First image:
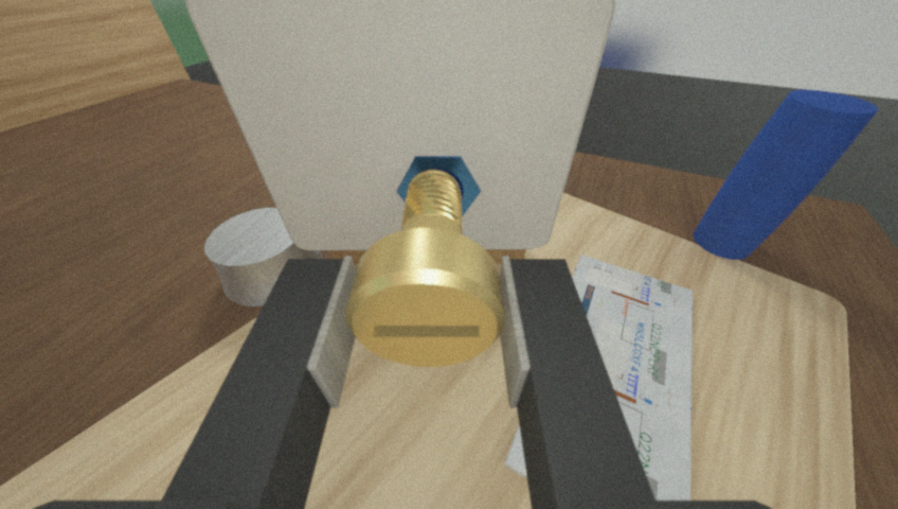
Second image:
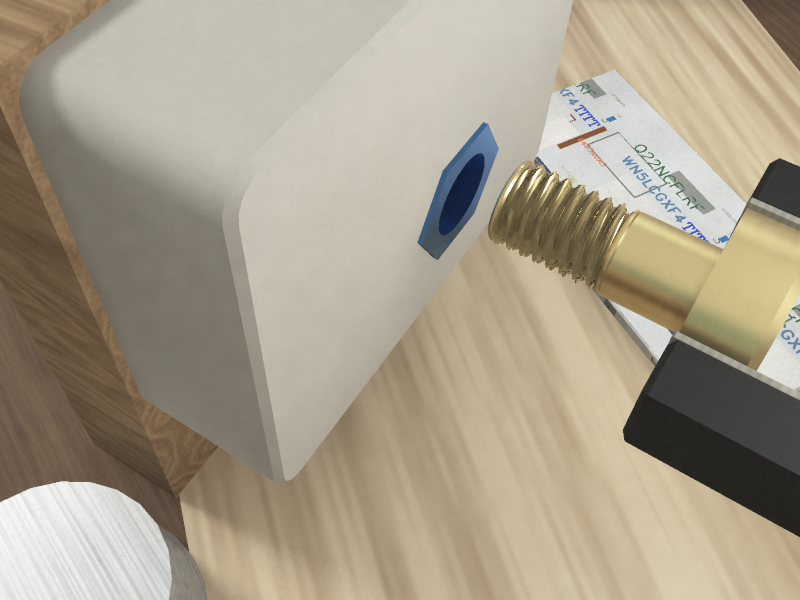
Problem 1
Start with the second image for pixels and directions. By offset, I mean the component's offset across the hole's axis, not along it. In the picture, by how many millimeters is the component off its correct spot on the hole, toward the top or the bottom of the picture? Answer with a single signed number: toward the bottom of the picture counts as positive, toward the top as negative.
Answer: -3.5 mm
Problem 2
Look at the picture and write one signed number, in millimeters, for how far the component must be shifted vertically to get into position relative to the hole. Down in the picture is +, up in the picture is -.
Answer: +3.5 mm
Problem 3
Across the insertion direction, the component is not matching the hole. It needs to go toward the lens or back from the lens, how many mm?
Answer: Back from the lens, 6.3 mm.
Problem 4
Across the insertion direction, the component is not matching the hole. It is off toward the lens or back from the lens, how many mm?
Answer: Toward the lens, 6.3 mm.
